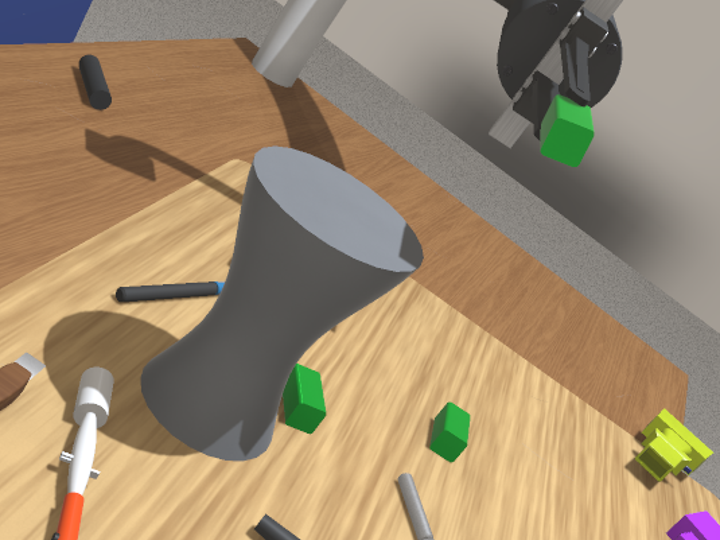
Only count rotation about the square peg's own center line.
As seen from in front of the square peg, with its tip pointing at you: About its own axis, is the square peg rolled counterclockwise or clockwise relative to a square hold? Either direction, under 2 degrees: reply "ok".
counterclockwise
